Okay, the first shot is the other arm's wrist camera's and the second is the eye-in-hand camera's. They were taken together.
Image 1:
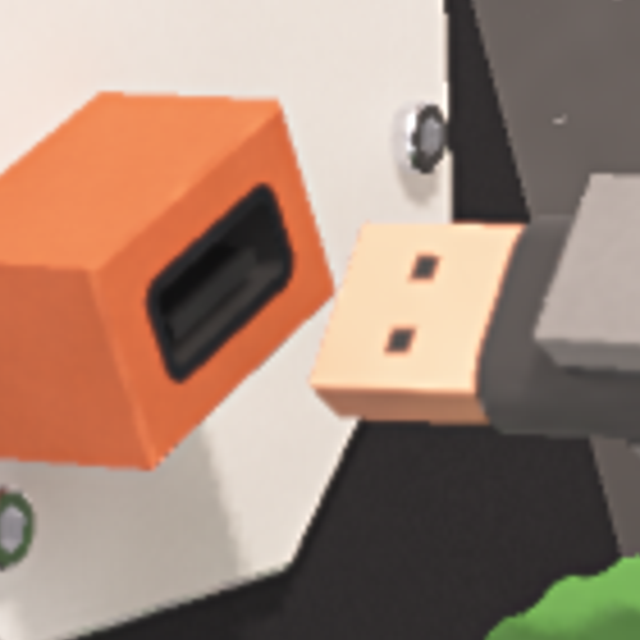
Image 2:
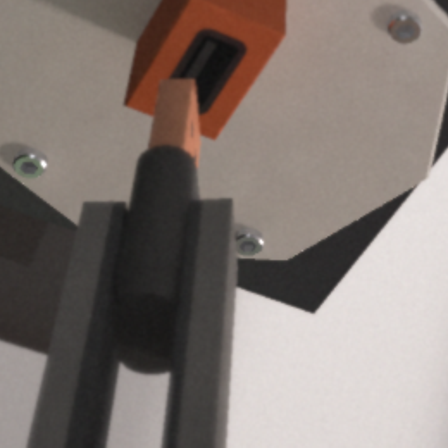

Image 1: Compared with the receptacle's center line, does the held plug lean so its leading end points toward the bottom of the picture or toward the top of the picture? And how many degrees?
down, 2 deg

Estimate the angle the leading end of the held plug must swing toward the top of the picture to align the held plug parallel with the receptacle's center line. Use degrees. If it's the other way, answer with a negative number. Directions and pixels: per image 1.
2

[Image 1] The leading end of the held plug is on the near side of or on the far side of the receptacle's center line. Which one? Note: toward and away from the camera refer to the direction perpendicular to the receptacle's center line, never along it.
far side

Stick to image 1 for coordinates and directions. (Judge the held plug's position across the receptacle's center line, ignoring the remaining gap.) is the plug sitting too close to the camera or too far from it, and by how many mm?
too far from the camera, 1.4 mm

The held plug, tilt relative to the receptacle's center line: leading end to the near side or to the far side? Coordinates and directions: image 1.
near side

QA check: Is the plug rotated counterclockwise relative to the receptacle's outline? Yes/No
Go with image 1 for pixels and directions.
Yes

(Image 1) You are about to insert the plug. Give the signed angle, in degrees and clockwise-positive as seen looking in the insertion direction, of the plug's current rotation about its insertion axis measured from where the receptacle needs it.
-29°

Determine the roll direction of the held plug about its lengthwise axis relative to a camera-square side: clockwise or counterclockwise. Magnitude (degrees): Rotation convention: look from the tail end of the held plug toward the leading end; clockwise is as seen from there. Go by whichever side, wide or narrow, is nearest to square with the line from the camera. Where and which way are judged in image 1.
clockwise, 29 deg
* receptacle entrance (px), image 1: (221, 281)
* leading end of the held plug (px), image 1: (349, 320)
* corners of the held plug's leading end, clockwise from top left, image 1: (361, 220), (393, 257), (338, 420), (304, 385)
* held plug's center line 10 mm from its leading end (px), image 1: (489, 324)
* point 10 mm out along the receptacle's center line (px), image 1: (355, 289)
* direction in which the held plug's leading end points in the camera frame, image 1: [-0.95, -0.02, 0.31]
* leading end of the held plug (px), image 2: (180, 111)
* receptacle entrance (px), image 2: (202, 72)
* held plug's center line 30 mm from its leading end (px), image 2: (149, 318)
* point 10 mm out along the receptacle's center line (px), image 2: (196, 123)
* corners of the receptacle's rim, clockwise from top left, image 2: (205, 33), (240, 47), (200, 110), (166, 96)
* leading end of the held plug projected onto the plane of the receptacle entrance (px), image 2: (187, 67)
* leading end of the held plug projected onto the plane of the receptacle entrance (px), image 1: (232, 312)

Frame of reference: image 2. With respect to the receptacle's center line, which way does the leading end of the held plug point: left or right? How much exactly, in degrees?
0 deg
